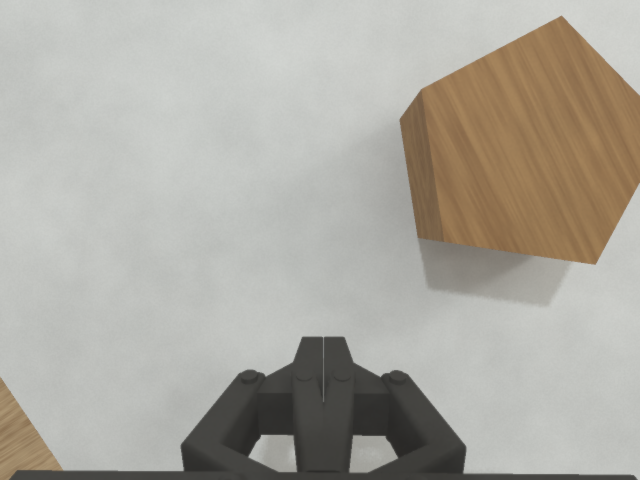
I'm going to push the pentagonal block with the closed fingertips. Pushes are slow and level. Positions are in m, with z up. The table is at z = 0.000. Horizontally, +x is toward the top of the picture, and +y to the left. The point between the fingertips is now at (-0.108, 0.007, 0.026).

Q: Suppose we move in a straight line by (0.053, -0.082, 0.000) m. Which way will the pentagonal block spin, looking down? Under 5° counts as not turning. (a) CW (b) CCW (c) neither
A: b

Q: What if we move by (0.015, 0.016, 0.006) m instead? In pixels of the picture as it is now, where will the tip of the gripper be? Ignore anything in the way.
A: (272, 315)

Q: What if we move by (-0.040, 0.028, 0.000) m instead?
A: (241, 467)
